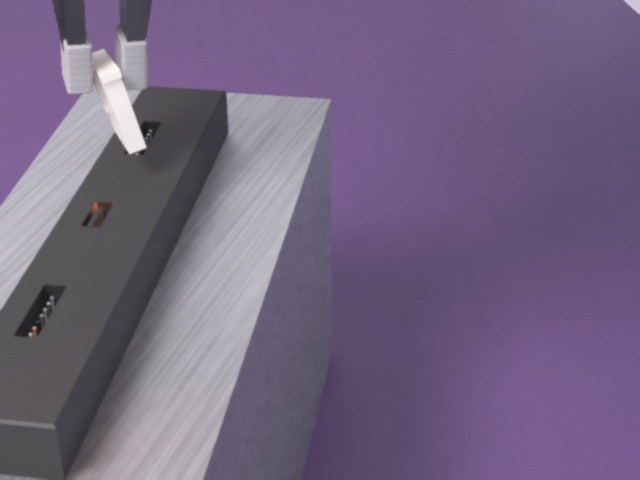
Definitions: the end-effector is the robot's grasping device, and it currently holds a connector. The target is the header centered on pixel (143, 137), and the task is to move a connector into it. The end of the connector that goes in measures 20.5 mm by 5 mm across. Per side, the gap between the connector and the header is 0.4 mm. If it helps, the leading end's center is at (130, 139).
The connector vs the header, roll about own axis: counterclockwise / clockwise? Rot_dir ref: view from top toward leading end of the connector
counterclockwise
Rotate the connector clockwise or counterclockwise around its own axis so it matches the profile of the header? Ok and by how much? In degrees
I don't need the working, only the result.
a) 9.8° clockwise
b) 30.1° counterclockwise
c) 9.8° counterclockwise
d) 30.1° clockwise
d
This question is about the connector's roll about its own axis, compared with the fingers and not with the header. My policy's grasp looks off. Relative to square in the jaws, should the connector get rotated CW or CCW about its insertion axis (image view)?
CW
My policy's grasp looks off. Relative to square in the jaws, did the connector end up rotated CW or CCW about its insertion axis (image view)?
CCW
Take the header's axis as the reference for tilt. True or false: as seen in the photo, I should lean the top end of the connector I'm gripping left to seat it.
False
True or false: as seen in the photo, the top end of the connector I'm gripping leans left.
True
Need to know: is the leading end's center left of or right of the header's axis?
left
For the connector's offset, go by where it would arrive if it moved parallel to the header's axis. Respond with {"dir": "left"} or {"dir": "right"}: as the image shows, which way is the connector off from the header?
{"dir": "left"}
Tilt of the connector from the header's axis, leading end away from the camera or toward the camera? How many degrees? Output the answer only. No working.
toward, 4.8°
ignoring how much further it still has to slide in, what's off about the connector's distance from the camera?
it's too close
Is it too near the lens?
Yes
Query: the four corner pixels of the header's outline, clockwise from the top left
(143, 121), (161, 122), (142, 155), (123, 153)
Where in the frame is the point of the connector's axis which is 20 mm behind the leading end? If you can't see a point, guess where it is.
(107, 76)
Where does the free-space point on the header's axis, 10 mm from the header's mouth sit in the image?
(140, 107)
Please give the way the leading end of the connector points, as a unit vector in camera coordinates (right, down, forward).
[0.24, 0.84, 0.49]
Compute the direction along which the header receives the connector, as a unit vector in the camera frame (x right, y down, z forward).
[0.01, 0.84, 0.54]
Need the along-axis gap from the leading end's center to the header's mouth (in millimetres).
8.1 mm
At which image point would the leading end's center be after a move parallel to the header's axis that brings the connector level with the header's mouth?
(132, 164)
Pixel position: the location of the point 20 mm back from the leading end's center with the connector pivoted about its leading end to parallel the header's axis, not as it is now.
(123, 75)
